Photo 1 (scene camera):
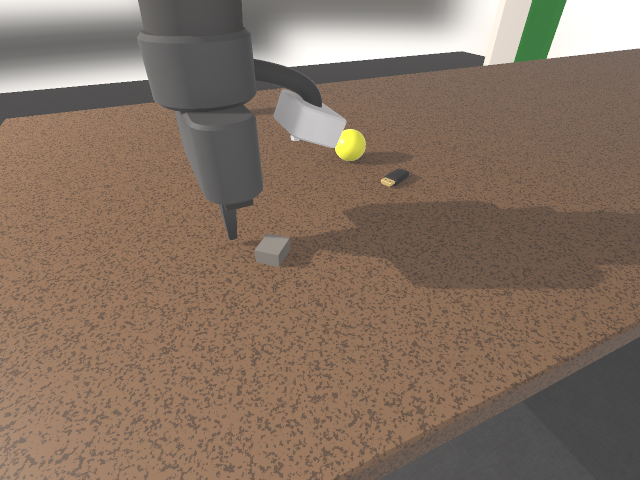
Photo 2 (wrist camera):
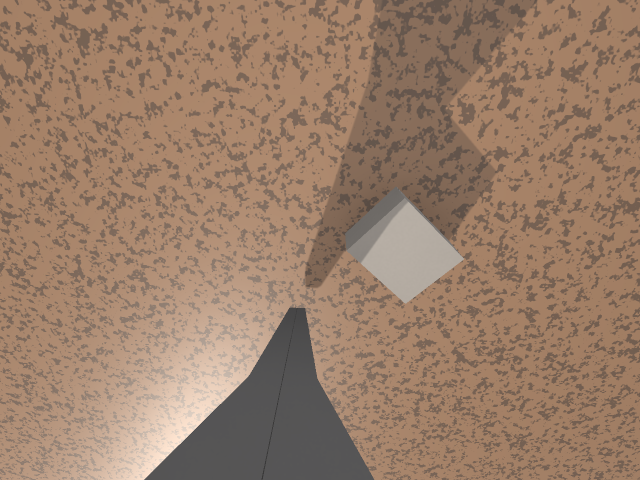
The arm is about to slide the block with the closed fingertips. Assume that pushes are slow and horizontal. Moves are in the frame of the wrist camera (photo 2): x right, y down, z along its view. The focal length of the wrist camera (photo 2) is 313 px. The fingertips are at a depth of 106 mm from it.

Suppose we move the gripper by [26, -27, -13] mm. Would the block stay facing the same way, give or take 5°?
No
